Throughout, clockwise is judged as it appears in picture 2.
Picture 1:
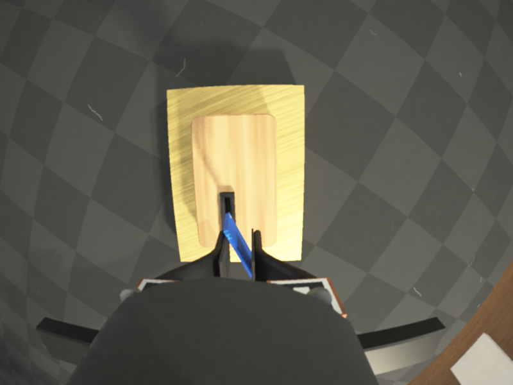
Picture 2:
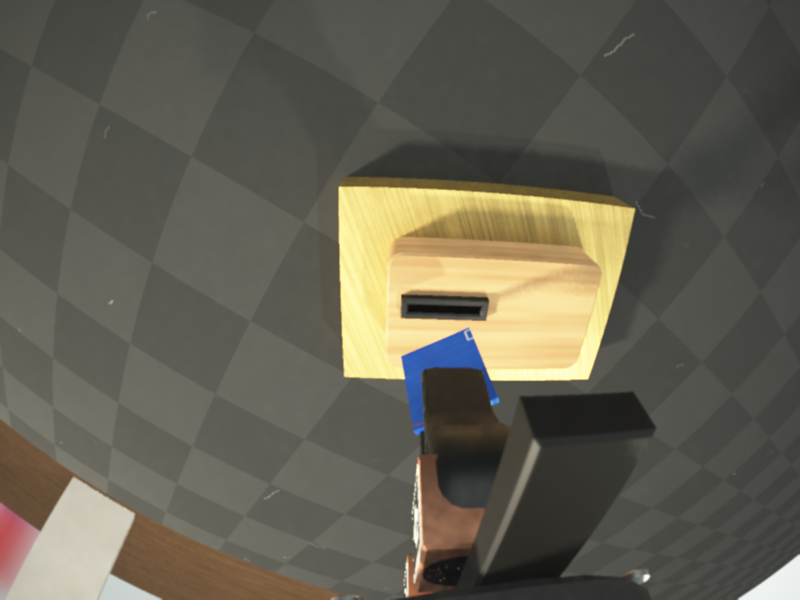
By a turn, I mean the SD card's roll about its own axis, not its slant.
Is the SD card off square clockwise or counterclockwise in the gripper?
Counterclockwise
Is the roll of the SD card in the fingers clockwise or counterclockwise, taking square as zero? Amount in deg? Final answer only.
Counterclockwise, 27 deg
